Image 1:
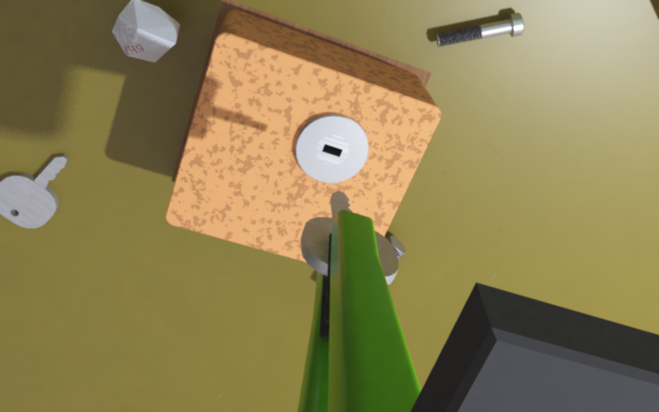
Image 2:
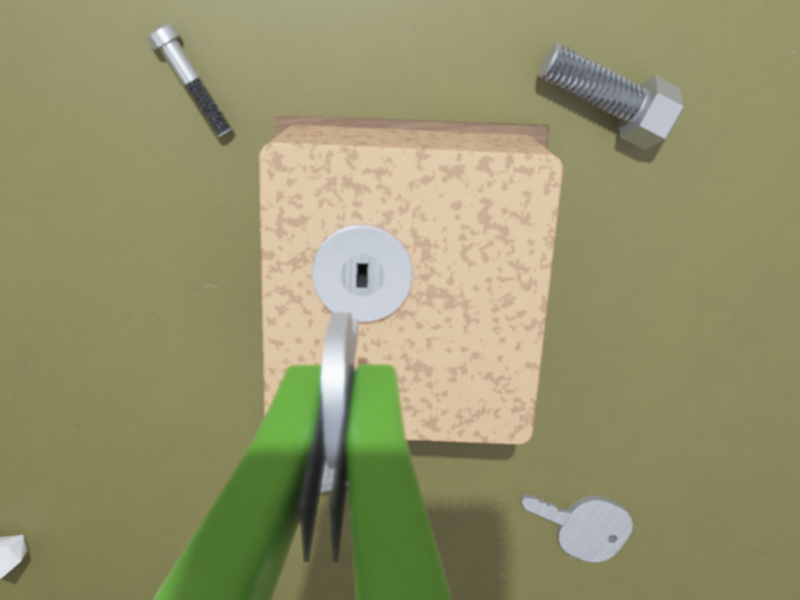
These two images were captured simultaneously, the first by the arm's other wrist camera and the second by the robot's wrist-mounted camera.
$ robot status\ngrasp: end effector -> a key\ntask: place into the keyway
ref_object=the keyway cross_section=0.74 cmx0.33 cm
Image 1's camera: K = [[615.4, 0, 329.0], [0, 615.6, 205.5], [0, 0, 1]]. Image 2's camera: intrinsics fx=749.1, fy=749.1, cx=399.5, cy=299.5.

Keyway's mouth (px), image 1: (332,150)
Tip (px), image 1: (339,194)
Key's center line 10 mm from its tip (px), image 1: (342,209)
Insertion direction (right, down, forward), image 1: [-0.06, -0.47, 0.88]
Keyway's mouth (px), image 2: (362,275)
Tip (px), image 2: (352,323)
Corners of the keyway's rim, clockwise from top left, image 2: (356,262), (368,263), (367,288), (355,287)
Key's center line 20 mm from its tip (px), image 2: (346,358)
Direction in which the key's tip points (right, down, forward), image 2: [0.01, -0.33, 0.94]
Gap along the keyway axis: 37.4 mm
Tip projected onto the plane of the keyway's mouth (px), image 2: (362,275)
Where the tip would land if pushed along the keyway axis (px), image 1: (332,150)
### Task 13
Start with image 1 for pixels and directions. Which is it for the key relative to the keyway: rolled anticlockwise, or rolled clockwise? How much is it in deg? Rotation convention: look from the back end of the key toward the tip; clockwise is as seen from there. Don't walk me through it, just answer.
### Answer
3° anticlockwise
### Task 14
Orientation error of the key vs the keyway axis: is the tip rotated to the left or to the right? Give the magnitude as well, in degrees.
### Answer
0°
